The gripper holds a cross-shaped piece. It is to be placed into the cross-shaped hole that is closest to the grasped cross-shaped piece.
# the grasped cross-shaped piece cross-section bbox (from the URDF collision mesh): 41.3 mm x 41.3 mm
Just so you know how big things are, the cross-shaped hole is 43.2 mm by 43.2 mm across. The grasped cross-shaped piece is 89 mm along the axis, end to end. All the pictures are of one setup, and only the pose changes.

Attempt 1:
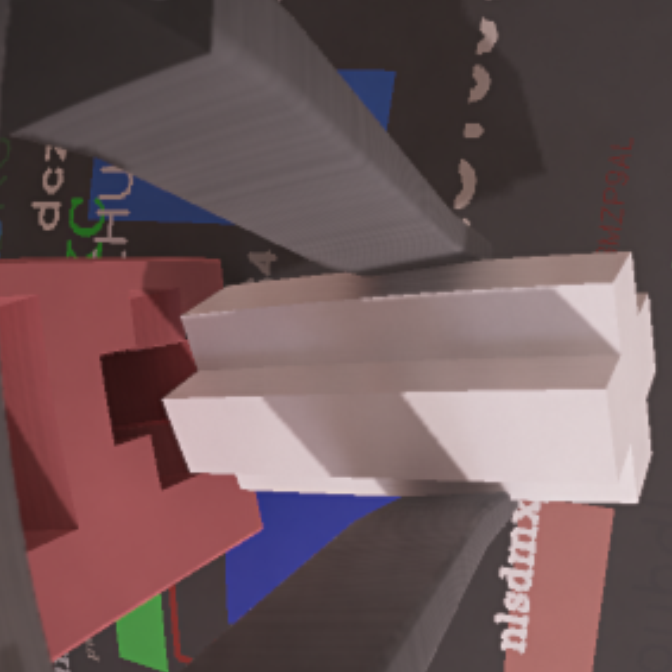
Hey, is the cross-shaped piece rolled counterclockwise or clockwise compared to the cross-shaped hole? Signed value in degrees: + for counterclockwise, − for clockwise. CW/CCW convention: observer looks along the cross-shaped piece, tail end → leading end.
19

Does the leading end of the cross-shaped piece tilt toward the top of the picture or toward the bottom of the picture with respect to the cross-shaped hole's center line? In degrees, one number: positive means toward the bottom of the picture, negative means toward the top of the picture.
-4

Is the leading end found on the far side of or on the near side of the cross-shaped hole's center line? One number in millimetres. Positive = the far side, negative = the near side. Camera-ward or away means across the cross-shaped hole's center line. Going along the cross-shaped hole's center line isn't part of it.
4.2

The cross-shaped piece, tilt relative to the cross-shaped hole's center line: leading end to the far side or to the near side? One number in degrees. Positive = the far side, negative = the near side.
7
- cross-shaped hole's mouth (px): [168, 385]
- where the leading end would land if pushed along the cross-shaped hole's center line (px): [180, 396]

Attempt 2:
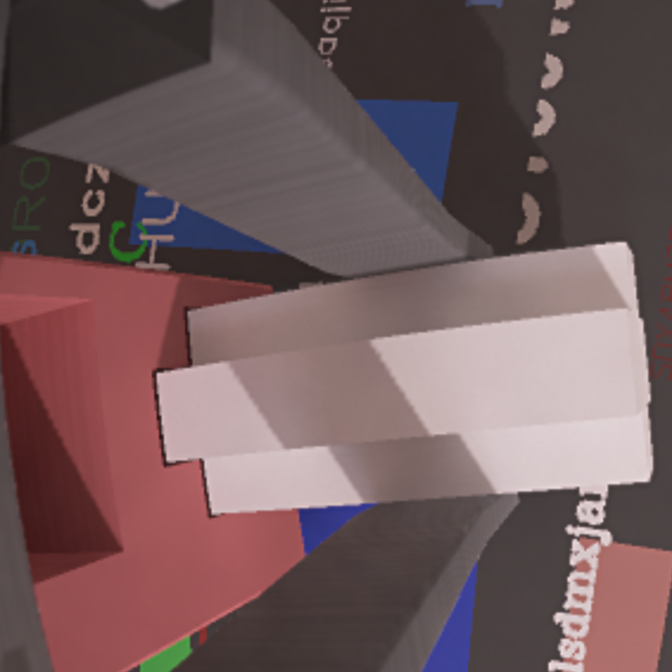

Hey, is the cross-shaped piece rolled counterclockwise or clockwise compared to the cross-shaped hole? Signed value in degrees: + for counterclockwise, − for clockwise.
0

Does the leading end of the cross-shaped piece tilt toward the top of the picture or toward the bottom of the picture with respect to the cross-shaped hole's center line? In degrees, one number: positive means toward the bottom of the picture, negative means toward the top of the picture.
0

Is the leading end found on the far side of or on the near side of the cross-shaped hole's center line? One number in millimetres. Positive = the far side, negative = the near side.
0.0

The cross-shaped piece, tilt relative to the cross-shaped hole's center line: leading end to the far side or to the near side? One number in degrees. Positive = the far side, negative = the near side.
0
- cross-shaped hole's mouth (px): [218, 410]
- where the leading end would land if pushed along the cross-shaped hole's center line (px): [218, 410]

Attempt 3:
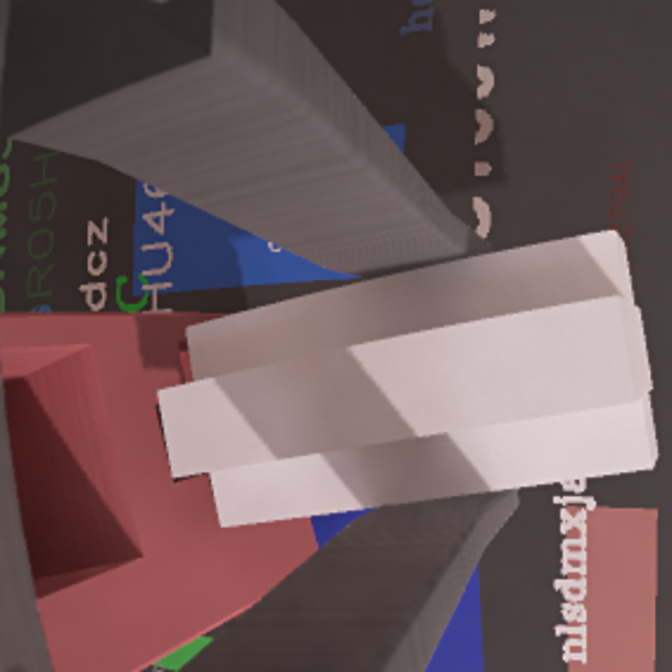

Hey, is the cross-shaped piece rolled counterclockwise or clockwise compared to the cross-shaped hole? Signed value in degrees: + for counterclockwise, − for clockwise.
0

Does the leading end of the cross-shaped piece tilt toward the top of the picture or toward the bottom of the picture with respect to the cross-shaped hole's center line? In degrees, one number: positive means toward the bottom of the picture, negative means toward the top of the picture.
-4

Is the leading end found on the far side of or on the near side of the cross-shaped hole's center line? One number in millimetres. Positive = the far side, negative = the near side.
-15.6

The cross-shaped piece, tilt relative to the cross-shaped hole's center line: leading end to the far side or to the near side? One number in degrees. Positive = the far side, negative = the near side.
-2
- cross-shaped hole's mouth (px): [221, 428]
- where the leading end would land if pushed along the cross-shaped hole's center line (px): [180, 437]
